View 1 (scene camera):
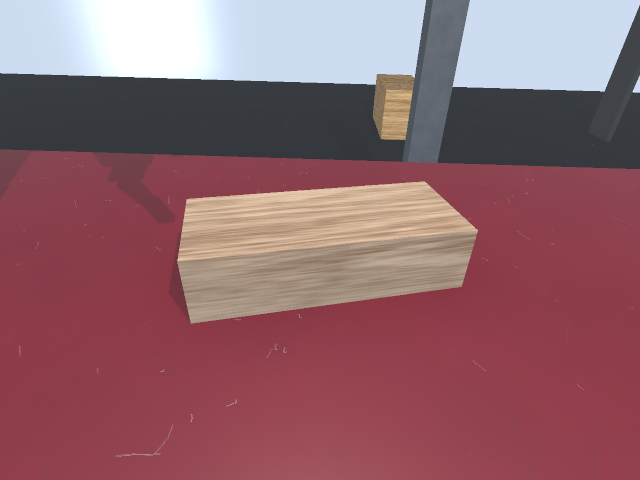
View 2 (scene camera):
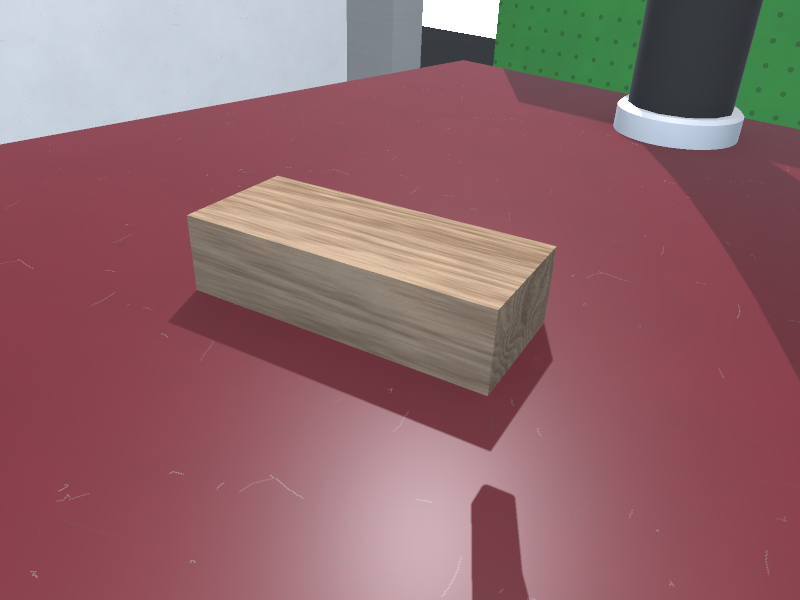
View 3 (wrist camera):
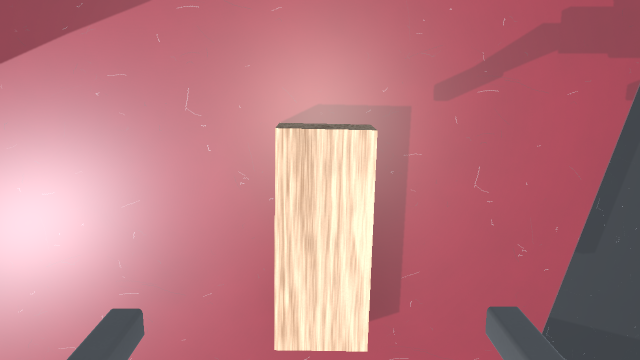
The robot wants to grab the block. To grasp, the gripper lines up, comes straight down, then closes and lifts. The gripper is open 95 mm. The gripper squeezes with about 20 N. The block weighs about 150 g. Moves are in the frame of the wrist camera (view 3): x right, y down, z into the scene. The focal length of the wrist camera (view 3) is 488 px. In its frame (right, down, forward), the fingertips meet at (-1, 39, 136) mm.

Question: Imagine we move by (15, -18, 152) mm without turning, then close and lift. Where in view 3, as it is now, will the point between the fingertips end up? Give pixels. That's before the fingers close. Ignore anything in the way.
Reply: (343, 215)

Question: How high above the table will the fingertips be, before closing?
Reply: 20 mm

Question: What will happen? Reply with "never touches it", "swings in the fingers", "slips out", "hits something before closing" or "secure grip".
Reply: secure grip

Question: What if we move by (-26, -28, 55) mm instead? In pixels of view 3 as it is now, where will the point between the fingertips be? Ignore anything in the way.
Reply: (250, 210)

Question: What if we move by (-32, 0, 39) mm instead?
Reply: (228, 289)

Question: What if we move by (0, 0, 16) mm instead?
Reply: (315, 306)

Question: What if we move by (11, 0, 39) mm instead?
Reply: (347, 290)
